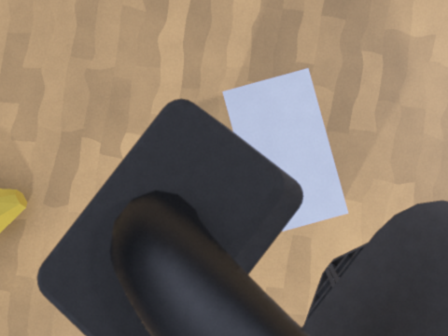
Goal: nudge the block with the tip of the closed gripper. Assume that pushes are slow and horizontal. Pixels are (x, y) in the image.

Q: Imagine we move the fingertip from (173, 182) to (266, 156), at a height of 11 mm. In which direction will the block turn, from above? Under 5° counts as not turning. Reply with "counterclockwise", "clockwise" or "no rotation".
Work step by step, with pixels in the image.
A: In the image, it goes mostly right.
The center of mass is at (285, 152).
The push's line passes through the center of mass.
Pushing right, through the center of mass, slides it with almost no turn.
Answer: no rotation
